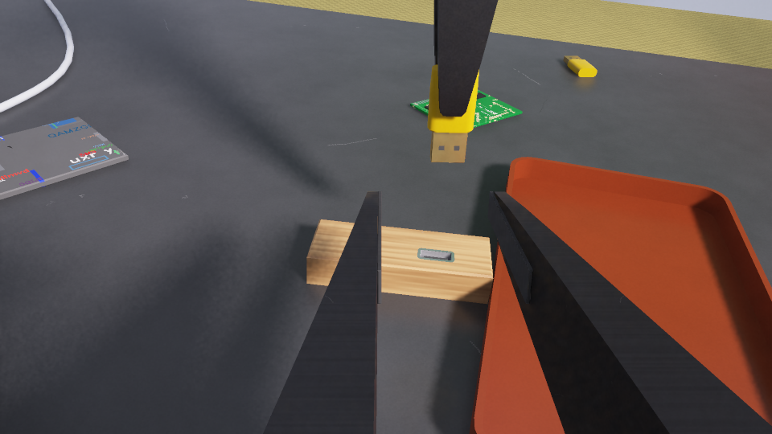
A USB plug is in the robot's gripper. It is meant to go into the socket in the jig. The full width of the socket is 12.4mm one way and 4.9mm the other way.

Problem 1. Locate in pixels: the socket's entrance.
[436, 255]
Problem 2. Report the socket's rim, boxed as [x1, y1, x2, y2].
[420, 249, 451, 260]
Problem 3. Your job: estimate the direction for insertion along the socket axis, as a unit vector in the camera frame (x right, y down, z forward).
[-0.06, 0.83, 0.56]
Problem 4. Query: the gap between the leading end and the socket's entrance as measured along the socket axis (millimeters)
42.9
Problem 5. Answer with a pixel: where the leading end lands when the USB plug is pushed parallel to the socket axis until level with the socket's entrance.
[433, 255]
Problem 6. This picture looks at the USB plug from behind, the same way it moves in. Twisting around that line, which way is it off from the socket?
Counterclockwise.
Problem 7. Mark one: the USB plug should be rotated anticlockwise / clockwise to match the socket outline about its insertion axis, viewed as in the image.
clockwise
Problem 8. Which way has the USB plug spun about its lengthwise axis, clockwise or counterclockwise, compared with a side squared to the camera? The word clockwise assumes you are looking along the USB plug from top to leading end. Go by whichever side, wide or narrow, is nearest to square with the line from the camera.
Counterclockwise
